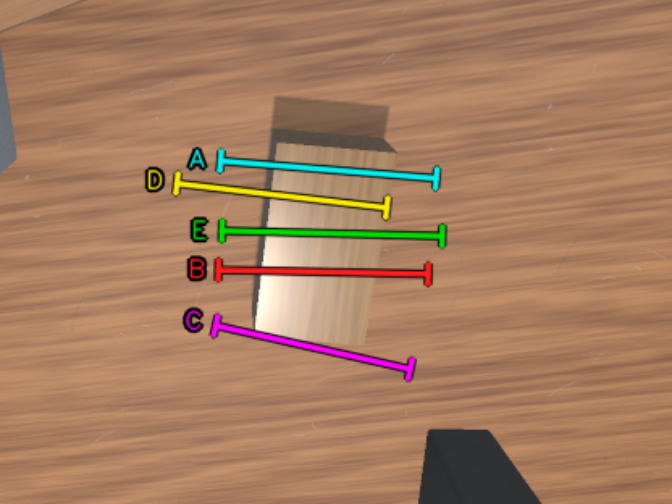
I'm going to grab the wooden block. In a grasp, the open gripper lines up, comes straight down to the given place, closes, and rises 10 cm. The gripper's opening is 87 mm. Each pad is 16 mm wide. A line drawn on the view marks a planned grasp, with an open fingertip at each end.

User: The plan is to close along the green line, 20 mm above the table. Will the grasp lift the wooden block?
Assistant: Yes.
